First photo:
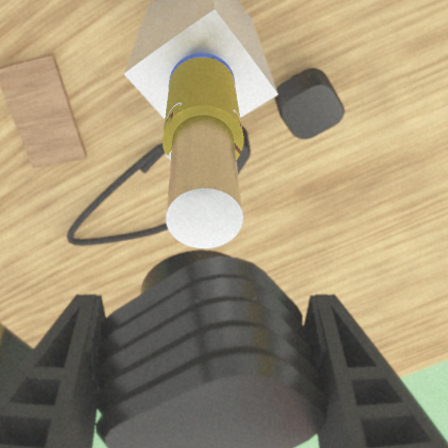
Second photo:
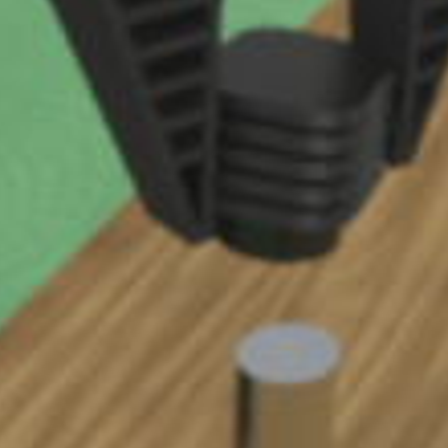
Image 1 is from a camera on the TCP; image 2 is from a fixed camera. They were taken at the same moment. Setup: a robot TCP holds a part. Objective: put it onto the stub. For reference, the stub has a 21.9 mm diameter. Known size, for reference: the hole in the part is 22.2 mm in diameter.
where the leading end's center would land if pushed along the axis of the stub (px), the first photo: [196, 212]
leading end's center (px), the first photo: [196, 291]
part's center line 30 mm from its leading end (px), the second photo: [293, 105]

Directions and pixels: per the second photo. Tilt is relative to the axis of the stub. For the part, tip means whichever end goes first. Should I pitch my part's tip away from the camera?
Yes.

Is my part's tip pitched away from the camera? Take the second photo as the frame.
No.
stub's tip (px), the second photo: [288, 352]
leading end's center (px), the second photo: [277, 233]
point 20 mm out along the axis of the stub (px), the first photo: [205, 269]
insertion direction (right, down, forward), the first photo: [-0.01, -0.68, 0.73]

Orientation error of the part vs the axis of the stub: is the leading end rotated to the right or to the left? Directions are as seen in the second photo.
left

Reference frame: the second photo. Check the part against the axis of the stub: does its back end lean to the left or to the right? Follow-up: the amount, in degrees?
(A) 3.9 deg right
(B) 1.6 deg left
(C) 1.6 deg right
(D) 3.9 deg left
A
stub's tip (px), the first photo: [204, 219]
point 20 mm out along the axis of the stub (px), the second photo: [292, 275]
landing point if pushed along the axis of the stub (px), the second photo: [272, 350]
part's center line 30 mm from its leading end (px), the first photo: [211, 398]

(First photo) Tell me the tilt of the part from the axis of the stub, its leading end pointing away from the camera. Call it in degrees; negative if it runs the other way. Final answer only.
1.1
